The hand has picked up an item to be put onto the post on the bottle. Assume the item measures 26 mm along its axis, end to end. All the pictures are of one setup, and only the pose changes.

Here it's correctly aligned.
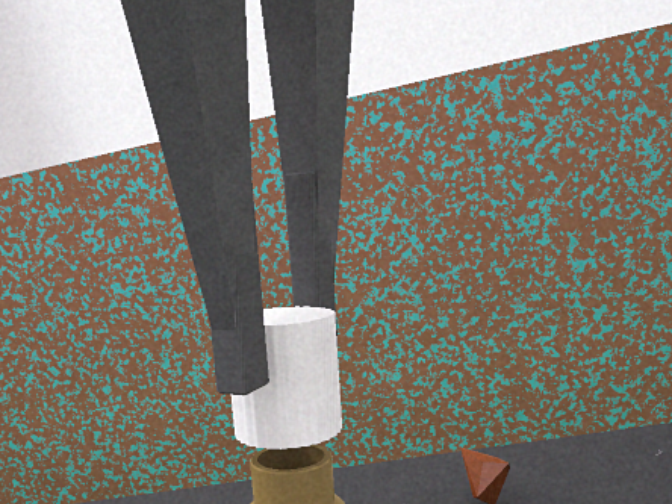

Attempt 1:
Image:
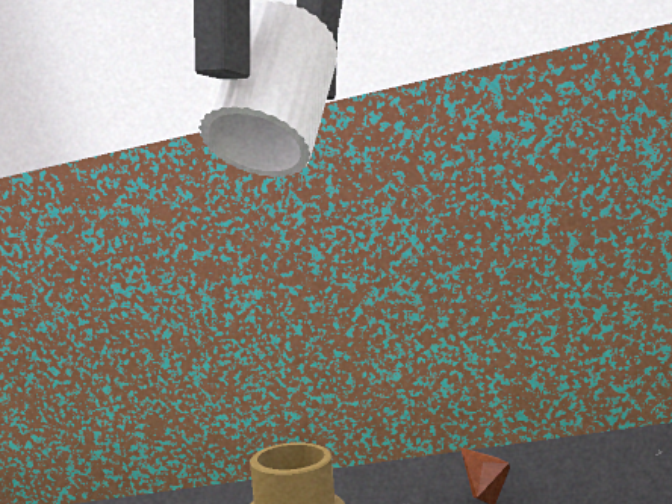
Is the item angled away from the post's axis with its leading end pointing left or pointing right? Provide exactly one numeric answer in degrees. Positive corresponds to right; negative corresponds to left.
-18.6
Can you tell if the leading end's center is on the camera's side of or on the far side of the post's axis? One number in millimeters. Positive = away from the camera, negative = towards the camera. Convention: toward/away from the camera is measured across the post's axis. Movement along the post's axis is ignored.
1.2
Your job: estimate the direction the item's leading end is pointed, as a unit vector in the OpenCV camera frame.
[-0.24, 0.93, -0.29]

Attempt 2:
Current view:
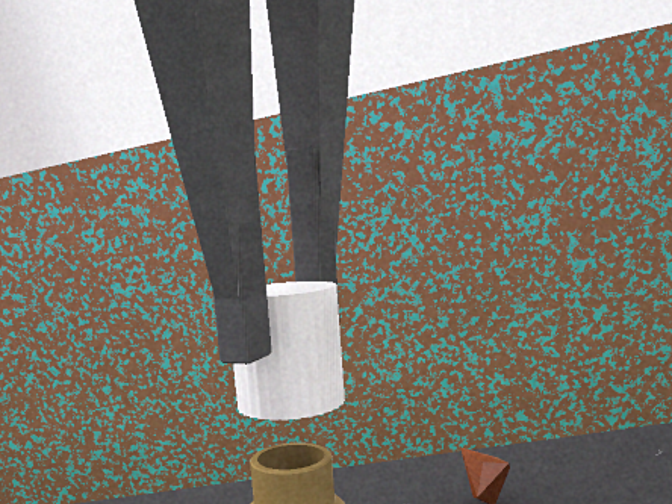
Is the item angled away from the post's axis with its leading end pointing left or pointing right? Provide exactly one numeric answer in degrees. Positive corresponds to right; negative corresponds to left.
0.4
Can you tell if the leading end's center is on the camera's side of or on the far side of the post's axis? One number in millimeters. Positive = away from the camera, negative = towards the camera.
1.7
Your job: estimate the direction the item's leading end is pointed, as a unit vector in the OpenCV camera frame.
[0.08, 0.98, 0.18]

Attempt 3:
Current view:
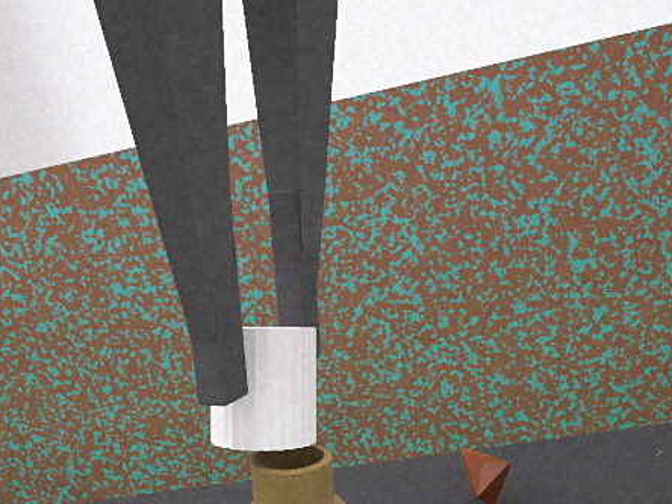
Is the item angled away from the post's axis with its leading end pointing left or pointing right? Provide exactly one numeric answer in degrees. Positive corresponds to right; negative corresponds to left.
-4.9
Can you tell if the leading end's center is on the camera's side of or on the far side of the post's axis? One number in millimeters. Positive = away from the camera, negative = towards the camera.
3.5
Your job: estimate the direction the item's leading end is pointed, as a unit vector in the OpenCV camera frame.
[0.00, 1.00, 0.03]

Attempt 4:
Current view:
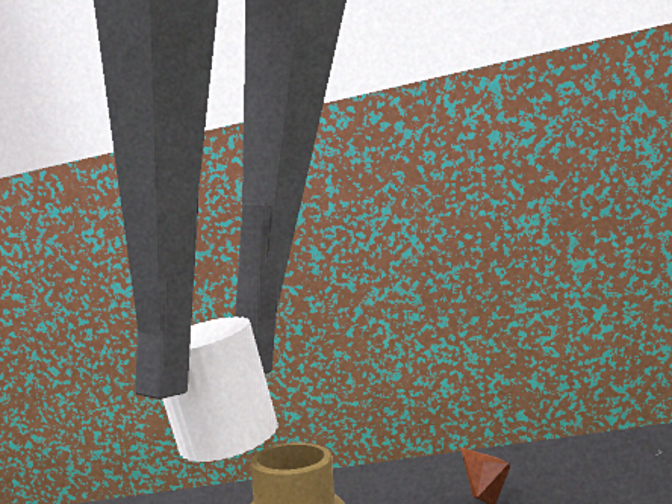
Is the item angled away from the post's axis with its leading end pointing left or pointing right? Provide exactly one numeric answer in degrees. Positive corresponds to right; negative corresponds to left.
9.9
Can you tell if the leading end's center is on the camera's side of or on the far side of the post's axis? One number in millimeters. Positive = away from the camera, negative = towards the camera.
9.0
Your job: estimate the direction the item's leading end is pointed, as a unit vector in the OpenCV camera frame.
[0.24, 0.94, 0.25]
